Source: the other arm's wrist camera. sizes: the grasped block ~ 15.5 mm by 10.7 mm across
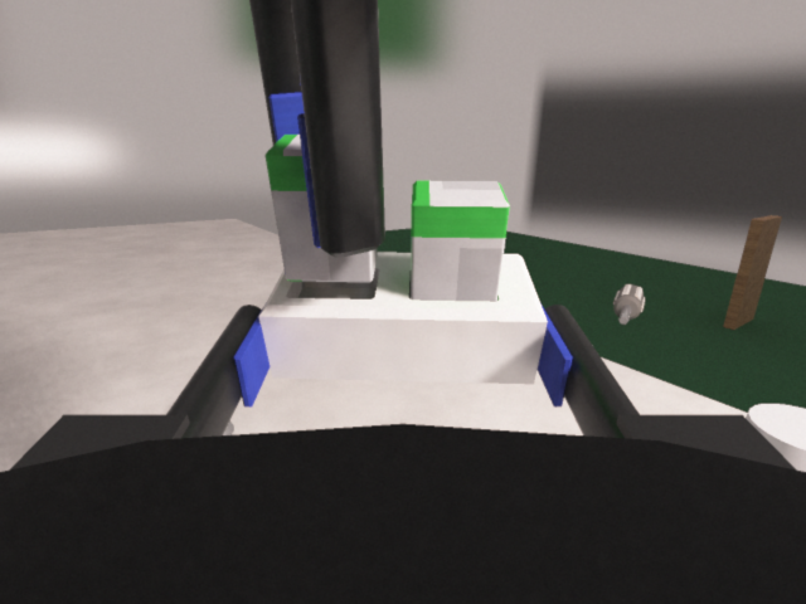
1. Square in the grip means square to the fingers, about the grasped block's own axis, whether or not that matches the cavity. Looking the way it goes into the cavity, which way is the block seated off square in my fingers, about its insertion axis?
Clockwise

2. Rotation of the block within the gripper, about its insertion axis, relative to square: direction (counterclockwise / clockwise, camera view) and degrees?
clockwise, 28°

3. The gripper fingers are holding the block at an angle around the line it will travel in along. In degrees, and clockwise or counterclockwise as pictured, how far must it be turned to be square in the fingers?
28 degrees, counterclockwise
